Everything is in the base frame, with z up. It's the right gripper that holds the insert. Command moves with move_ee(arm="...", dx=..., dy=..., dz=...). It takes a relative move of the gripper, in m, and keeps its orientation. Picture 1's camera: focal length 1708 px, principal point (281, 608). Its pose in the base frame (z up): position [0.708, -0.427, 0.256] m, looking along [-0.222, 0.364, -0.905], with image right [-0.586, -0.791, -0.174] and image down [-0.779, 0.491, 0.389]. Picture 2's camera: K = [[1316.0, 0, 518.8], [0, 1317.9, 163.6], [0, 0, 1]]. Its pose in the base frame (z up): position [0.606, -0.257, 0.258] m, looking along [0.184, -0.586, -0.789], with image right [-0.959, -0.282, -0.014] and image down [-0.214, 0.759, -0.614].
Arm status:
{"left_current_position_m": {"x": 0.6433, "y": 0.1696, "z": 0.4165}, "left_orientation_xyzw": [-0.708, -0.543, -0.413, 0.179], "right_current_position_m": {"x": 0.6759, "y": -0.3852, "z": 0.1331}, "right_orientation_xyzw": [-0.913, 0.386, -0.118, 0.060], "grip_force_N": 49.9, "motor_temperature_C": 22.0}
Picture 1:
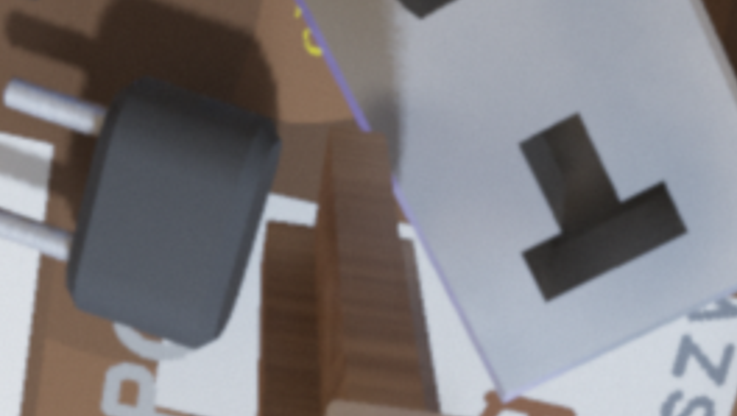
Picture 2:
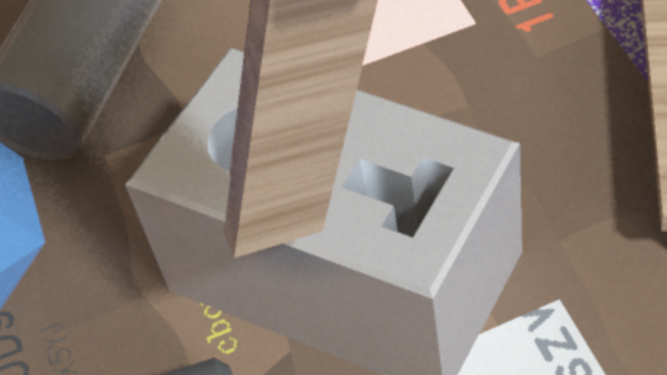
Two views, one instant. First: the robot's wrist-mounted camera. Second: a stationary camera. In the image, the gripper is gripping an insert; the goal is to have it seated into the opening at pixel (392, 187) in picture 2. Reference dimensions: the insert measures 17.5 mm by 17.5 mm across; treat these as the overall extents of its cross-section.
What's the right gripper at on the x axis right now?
0.6759 m
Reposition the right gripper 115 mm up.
move_ee(arm="right", dx=0.0000, dy=0.0000, dz=0.1150)
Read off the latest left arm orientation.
[-0.708, -0.543, -0.413, 0.179]
